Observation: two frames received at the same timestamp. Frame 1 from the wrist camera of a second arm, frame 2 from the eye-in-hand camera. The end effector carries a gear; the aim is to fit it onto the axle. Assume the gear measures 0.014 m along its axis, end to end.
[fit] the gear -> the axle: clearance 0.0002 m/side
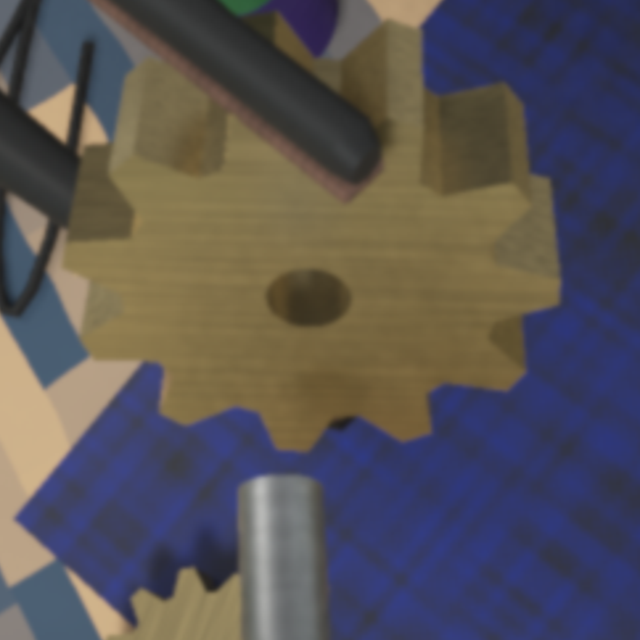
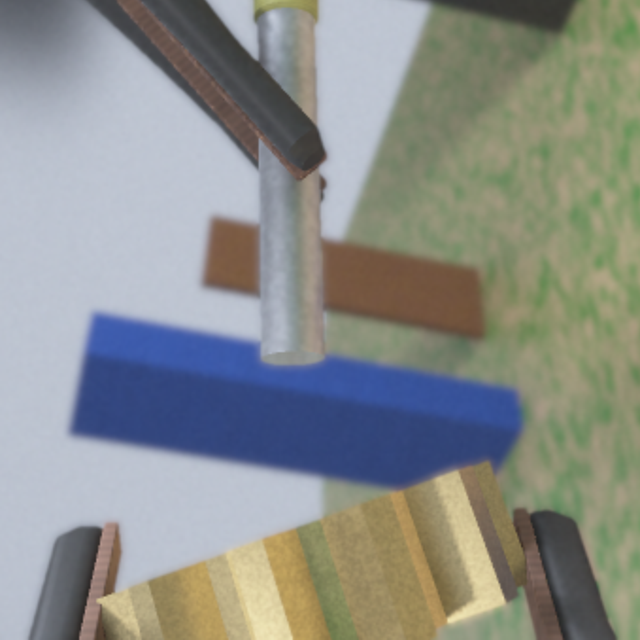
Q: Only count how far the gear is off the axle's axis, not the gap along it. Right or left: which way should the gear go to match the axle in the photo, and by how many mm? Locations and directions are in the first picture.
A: Left, 3.4 mm
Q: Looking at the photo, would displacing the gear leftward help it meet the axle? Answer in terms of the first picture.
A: Yes
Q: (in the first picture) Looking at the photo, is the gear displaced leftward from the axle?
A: No
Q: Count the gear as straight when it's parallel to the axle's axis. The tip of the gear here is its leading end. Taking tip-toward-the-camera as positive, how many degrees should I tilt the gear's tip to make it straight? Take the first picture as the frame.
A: -17 degrees
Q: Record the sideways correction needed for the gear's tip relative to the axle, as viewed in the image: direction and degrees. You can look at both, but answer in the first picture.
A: Right, 4°
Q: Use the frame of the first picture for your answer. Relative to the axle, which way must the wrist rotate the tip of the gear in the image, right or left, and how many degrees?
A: Right, 4 degrees
